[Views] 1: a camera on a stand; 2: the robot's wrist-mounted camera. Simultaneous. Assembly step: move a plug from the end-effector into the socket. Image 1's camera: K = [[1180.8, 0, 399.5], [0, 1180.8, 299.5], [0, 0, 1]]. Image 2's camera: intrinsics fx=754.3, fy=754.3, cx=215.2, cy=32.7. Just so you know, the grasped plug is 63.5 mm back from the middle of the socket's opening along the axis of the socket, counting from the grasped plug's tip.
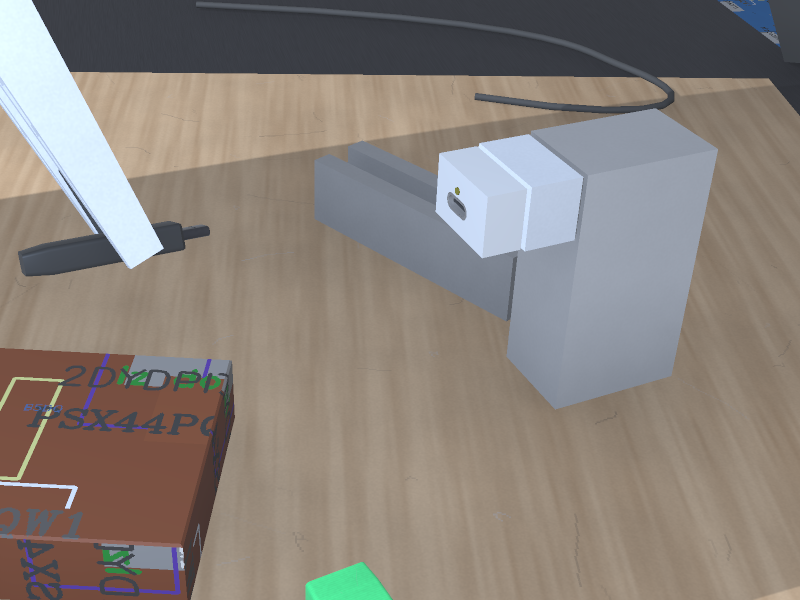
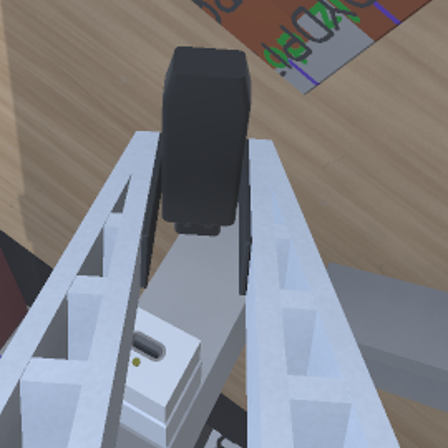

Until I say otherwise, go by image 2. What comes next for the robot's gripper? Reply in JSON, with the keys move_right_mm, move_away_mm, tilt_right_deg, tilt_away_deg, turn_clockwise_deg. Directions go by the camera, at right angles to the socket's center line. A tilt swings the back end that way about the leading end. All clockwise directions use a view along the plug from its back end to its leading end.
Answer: {"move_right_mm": -10.8, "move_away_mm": 6.2, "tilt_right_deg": -1, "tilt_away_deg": 0, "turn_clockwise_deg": 25}

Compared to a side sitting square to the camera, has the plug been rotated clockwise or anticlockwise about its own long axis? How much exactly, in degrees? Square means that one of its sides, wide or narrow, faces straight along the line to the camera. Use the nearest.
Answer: 0°
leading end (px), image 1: (205, 229)
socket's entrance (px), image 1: (456, 206)
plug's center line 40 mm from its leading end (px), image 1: (40, 260)
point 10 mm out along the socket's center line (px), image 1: (422, 213)
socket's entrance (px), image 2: (146, 346)
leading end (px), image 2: (197, 229)
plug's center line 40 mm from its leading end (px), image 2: (208, 82)
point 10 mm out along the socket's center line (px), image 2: (144, 328)
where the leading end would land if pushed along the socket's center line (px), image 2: (191, 370)
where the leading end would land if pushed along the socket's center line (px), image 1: (434, 185)

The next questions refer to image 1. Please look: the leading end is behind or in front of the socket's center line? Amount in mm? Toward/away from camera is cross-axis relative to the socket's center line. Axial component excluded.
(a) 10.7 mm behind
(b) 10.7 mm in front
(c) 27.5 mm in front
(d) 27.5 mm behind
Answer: a

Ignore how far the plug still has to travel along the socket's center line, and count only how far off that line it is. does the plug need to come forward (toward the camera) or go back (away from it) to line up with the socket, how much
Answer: forward, 10.7 mm

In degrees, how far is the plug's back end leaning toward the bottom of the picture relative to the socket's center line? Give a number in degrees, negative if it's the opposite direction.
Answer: -1
